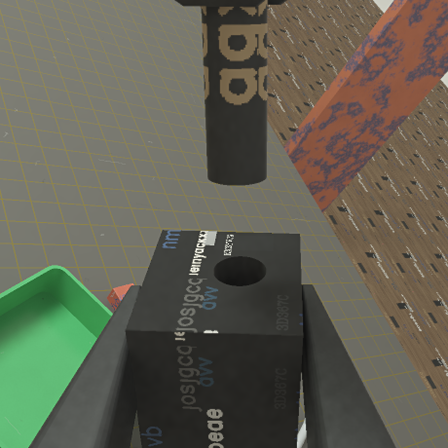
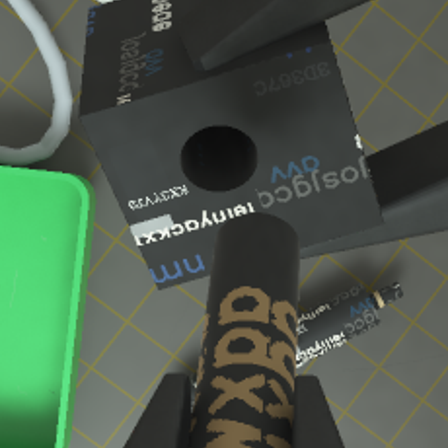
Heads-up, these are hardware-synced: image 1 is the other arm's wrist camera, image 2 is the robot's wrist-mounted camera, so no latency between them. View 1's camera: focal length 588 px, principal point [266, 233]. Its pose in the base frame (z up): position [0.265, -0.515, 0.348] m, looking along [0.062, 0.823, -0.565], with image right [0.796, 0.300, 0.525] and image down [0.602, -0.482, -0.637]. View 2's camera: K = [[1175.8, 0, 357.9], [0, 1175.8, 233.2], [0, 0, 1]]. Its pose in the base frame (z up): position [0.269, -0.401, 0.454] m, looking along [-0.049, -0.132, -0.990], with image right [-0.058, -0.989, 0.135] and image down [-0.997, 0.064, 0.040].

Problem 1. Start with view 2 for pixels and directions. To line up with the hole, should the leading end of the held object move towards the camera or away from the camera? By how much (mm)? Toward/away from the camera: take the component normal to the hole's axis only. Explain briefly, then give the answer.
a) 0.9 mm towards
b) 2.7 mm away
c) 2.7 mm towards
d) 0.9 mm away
View 2: tip at [257, 246], hole at [219, 159]
View 1: tip at [237, 176], hole at [239, 270]
Let g be the gap along the axis, d the offset away from view 2's camera, and s the offset to the right in view 2
s ≈ 4.4 mm
In view 2 it looks 13.2 mm out along the axis: 0.52 g + 0.85 d - 0.02 s = 13.2
In view 1 it looks 19.9 mm out along the axis: 0.83 g + 0.16 d - 0.54 s = 19.9
Solving: g = 27.0 mm, d = -0.9 mm
Answer: d
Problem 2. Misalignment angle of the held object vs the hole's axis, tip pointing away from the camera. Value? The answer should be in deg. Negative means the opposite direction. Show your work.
If it were straight, the held object would be seen about 36° from end-on
It's seen about 39° from end-on
Its back end leans 39 - 36 = 3° away from the camera, so its tip points towards the camera
Answer: -3
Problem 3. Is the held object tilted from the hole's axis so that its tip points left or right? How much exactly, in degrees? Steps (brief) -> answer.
Tip at [257, 246]
30 mm back along its center line: [245, 395]
If it were straight, that would be at [275, 385]
The difference has a component of 31.1 px left
At about 7.97 px/mm, that's 31.1 / 7.97 = 3.9 mm
Its back end leans asin(3.9 / 30) = 7° that way, so its tip points right
Answer: Right, 7°
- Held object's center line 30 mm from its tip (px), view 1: [234, 26]
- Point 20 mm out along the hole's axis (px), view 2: [225, 228]
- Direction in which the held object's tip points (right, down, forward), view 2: [-0.02, -0.62, 0.79]
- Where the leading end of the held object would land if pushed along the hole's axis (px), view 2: [245, 151]
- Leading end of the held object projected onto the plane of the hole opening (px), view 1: [238, 281]
